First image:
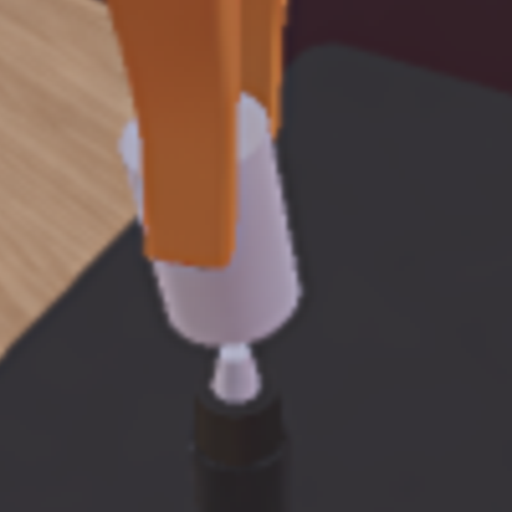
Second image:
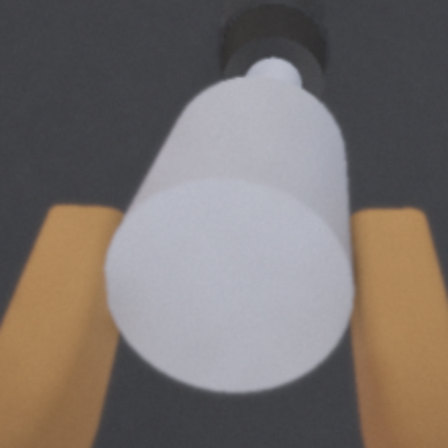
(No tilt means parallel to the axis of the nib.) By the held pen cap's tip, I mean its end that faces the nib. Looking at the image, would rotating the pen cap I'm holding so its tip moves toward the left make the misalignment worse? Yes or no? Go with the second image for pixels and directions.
No
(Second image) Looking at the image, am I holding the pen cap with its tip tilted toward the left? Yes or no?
No
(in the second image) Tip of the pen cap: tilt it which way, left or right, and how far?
3° to the left
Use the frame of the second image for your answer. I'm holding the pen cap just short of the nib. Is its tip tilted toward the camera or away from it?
Away from the camera.
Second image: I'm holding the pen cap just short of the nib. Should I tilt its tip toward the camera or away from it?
Toward the camera.
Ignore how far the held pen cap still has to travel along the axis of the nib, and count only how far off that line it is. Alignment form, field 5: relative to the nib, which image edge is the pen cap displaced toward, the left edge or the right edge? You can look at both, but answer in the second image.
Left edge
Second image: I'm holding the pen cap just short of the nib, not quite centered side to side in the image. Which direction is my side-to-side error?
Leftward.
